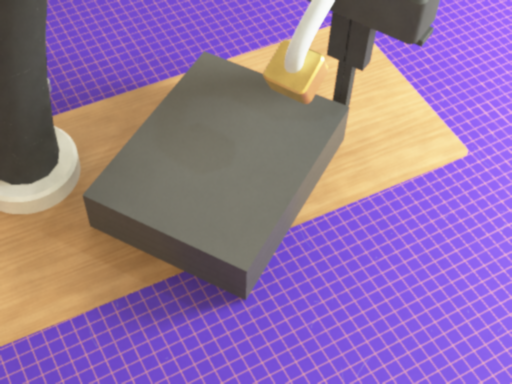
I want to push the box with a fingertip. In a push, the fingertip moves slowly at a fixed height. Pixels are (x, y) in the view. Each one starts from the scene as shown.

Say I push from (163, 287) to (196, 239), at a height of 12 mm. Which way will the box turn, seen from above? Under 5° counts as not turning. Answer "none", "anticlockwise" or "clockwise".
none

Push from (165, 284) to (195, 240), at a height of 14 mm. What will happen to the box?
It slides along with almost no turn.

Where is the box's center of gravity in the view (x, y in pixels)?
(223, 165)
